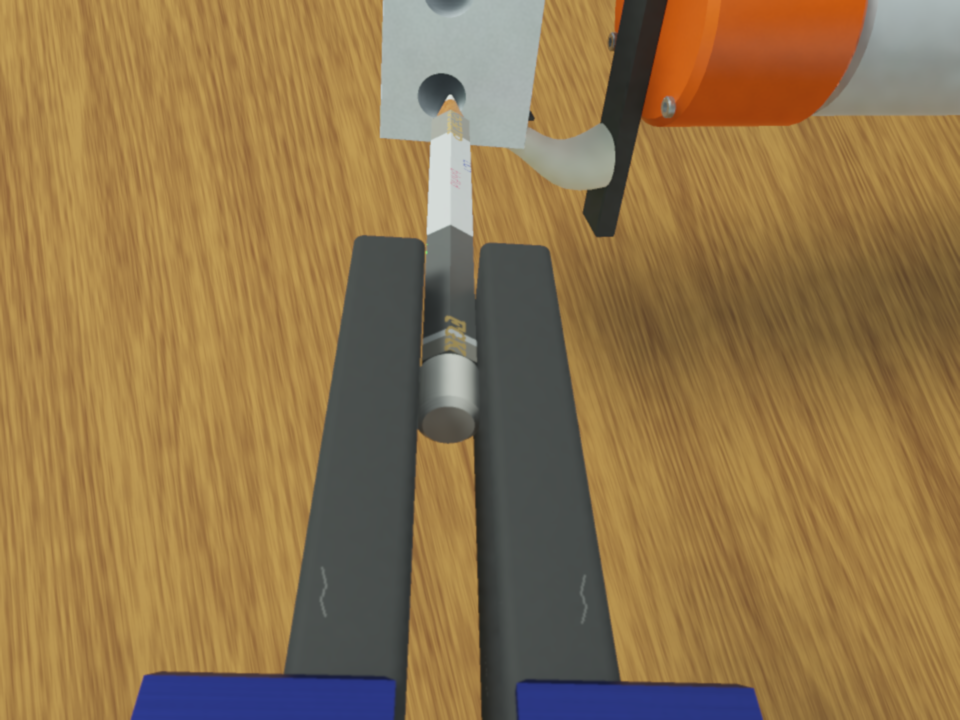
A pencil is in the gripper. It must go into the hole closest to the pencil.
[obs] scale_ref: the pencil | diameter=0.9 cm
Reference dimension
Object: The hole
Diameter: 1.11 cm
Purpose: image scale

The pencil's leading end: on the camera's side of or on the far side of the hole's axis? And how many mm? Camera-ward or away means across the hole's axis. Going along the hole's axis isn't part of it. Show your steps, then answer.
Leading end at [450, 96], hole at [441, 96]
Gap along the axis ≈ 2.0 mm
Pushed straight in, it lands at [450, 93]
Its miss has a component of 3.8 px towards the camera
Scale that way ≈ 4.21 px/mm
Offset = 3.8 / 4.21 = 0.9 mm
=> 0.9 mm to the camera's side
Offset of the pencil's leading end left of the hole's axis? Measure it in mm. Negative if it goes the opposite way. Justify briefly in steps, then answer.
Leading end at [450, 96], hole at [441, 96]
Gap along the axis ≈ 2.0 mm
Pushed straight in, it lands at [450, 93]
Its miss has a component of 8.5 px right
Scale that way ≈ 4.4 px/mm
Offset = 8.5 / 4.4 = 1.9 mm
=> -1.9
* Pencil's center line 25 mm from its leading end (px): [450, 148]
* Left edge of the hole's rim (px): [417, 95]
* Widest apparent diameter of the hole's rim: 49 px
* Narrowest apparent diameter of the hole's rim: 46 px
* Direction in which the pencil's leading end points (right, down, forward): [-0.02, -0.65, 0.76]
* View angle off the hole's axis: 24°
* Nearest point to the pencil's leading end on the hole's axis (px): [441, 100]
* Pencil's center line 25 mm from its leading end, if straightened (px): [450, 148]
